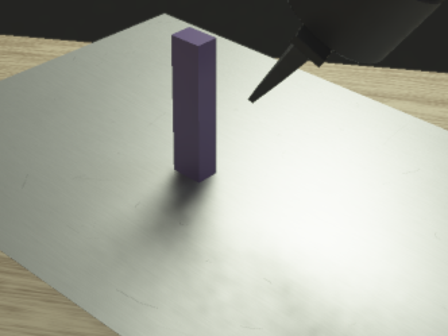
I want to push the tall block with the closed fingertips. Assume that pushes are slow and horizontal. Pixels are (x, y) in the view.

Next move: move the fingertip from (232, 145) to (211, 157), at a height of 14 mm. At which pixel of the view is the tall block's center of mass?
(194, 106)

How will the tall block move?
It slides, and turns clockwise by about 25° (seen from above).
